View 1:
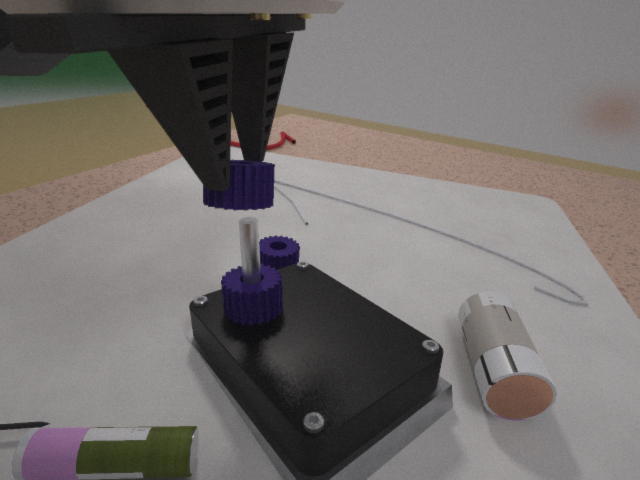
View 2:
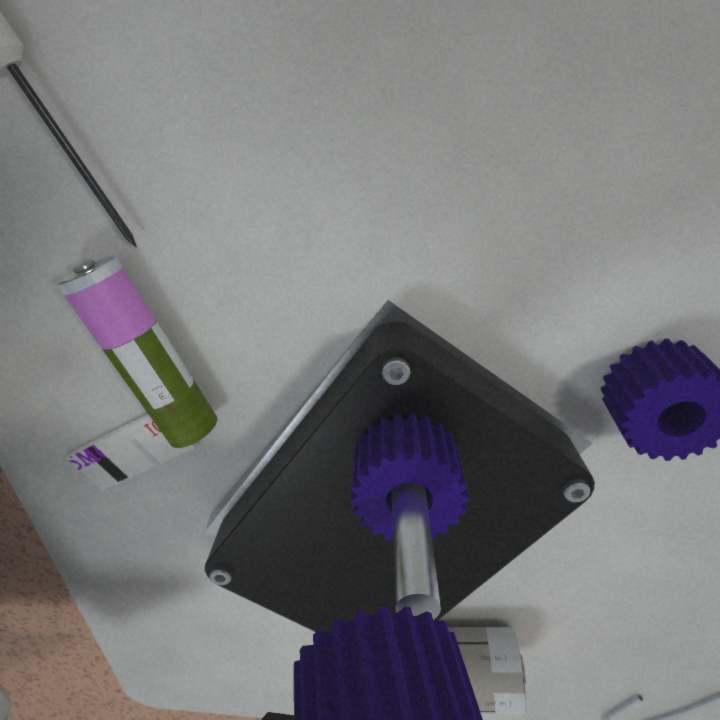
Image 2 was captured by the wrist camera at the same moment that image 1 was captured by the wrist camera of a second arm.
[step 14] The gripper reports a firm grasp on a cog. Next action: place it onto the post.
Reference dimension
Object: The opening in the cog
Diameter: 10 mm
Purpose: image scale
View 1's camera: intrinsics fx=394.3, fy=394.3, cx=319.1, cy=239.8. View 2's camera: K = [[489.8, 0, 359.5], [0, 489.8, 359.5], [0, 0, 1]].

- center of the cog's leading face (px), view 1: [239, 203]
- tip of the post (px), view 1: [248, 220]
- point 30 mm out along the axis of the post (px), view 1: [243, 142]
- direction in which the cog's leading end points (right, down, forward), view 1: [-0.06, 0.96, 0.26]
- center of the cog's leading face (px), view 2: [376, 662]
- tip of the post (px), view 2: [418, 609]
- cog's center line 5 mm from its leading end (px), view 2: [382, 697]
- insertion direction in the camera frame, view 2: [0.03, -0.45, 0.89]
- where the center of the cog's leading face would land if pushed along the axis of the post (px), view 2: [376, 608]
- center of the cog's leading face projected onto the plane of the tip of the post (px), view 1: [240, 226]
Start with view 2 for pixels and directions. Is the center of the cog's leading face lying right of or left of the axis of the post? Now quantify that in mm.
6.9 mm left
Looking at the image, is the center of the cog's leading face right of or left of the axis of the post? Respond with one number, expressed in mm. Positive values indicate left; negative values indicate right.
6.9
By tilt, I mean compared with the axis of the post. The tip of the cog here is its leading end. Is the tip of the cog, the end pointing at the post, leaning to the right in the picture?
No
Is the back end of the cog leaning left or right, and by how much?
Right, 10°
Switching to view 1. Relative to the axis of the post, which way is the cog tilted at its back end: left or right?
right
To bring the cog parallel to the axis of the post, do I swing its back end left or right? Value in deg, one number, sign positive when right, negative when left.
-4
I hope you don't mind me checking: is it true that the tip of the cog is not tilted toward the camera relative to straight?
No
